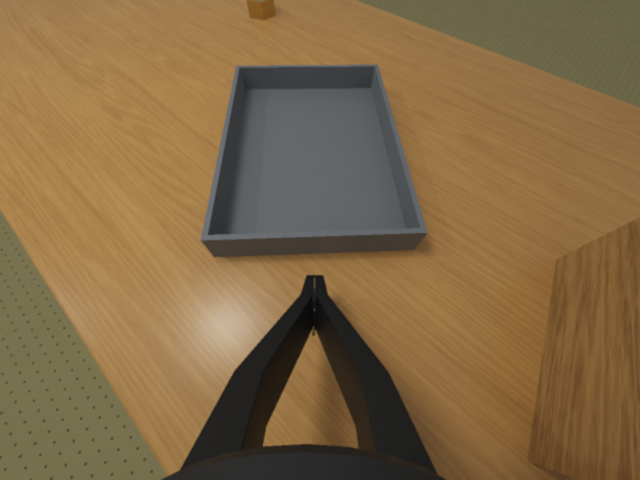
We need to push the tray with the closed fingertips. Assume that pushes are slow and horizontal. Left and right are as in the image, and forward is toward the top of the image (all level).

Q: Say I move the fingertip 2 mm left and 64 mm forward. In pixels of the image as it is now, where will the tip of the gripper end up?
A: (312, 206)

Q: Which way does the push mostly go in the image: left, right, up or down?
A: up

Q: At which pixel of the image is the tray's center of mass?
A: (311, 148)

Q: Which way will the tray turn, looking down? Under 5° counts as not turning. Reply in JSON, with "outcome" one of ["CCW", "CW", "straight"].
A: {"outcome": "straight"}

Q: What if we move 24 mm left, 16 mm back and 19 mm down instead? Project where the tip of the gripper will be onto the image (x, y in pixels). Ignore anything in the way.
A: (276, 324)

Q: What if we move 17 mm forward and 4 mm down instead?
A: (314, 267)

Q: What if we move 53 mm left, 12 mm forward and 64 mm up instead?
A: (187, 213)
